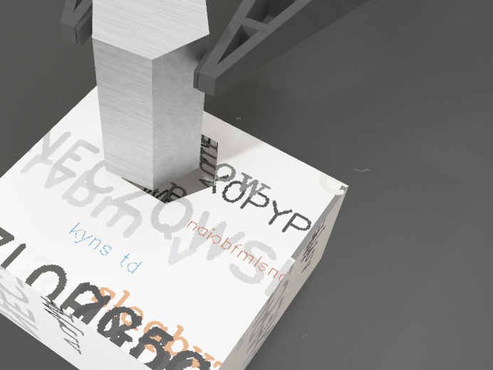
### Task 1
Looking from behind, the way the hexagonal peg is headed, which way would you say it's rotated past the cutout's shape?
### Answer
Counterclockwise.

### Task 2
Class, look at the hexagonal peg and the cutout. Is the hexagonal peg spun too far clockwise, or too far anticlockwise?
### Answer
anticlockwise

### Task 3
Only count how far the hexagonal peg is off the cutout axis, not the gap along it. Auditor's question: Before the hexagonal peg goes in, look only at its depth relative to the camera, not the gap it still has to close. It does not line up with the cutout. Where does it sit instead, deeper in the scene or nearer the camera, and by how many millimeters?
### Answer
Deeper in the scene, 4 mm

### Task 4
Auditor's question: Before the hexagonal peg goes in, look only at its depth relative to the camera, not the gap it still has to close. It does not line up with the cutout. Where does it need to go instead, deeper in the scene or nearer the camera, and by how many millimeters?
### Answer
Nearer the camera, 4 mm

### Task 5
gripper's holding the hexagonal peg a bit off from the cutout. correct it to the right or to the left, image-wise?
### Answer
to the right
